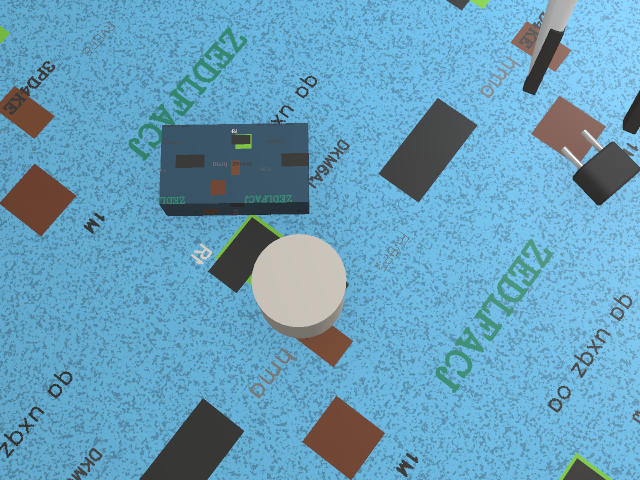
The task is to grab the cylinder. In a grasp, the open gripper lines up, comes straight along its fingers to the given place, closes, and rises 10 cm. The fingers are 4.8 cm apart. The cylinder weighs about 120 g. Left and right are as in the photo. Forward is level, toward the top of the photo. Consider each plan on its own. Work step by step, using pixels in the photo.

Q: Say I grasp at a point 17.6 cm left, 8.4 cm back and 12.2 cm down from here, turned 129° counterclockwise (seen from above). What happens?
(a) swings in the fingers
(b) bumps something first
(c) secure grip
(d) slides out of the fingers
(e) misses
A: Open fingertips: (251, 269) and (269, 340)
Their height above the table: 0.8 cm
Way in: clear.
The fingers overlap it by 0.8 cm from their tips.
They meet a corner or a slope.
That's too steep for friction to hold.
Answer: d

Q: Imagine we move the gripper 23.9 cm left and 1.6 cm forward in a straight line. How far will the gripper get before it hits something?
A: Path of the gripper's tip: (578, 108) to (128, 80)
Height above the table: 13.0 cm to 13.0 cm
Nothing is in the way.
Answer: All the way
